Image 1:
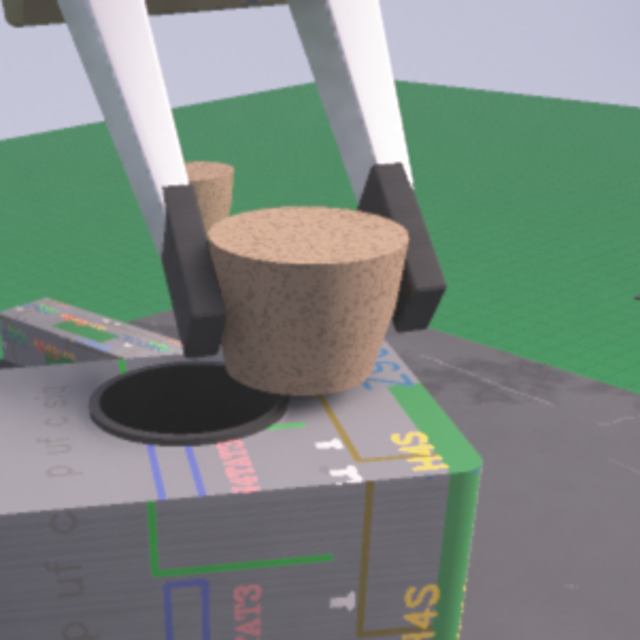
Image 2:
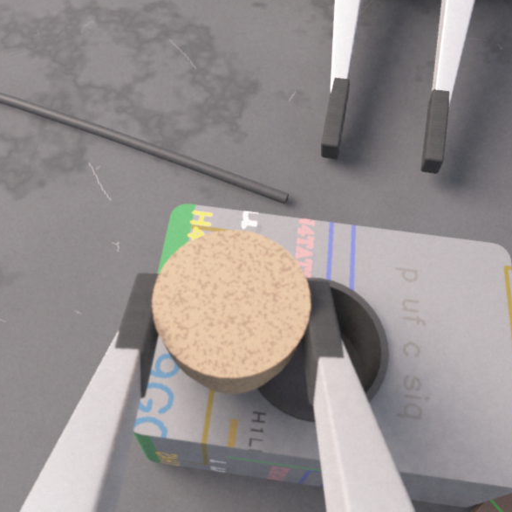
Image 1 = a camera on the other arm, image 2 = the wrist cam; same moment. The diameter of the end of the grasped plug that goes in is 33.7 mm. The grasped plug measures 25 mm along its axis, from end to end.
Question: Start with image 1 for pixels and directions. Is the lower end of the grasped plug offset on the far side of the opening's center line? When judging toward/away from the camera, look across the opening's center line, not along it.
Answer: Yes

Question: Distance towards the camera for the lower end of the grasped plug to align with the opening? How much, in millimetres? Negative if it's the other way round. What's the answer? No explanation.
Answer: 6.2

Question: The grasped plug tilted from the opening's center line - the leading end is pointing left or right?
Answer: Left

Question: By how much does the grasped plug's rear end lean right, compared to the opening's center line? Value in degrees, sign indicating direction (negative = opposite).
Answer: 2

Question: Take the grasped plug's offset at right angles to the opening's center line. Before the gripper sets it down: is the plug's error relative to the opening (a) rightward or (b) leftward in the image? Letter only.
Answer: a

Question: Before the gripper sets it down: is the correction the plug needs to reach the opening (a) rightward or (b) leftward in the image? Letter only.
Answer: b
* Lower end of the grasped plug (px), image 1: (298, 365)
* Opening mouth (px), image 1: (188, 397)
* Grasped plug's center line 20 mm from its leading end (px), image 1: (305, 261)
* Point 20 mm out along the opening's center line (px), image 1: (184, 293)
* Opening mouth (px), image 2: (316, 344)
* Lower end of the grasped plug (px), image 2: (232, 338)
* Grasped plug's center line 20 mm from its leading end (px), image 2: (231, 307)
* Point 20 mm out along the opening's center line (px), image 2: (327, 316)
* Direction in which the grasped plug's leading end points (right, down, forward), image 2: [-0.01, 0.58, 0.82]
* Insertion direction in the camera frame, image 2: [-0.04, 0.55, 0.83]
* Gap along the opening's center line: 3.3 mm
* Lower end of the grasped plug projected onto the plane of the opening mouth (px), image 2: (232, 342)
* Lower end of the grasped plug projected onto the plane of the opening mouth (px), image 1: (298, 382)
